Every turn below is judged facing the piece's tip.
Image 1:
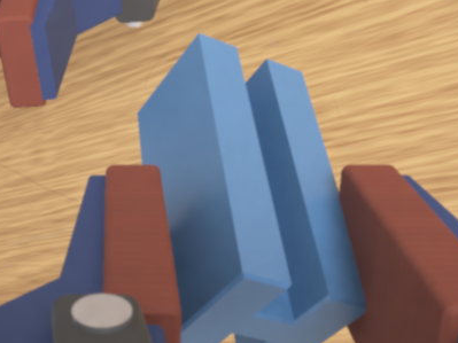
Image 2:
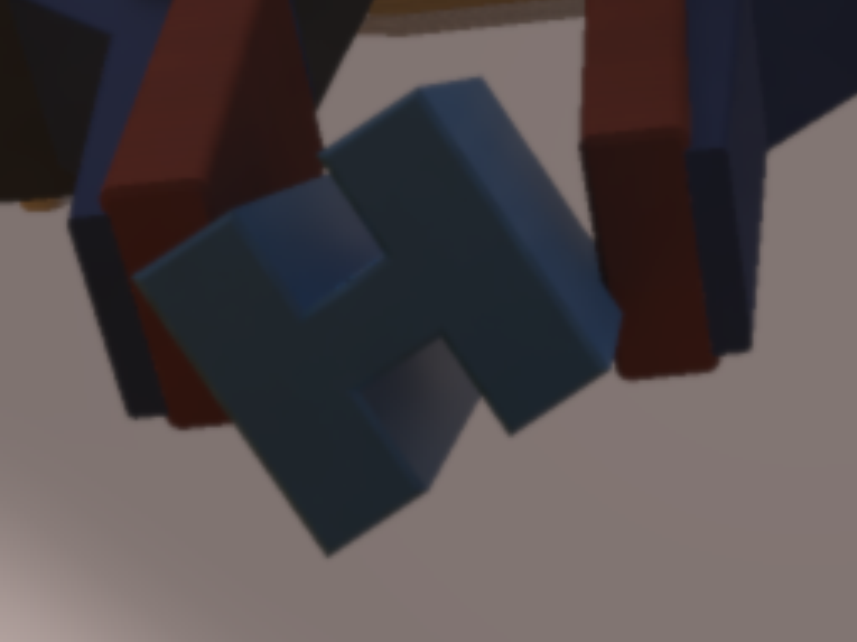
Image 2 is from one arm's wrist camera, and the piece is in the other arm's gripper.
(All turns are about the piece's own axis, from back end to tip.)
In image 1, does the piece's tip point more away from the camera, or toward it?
away

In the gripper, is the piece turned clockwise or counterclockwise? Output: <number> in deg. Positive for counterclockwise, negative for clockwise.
27.3
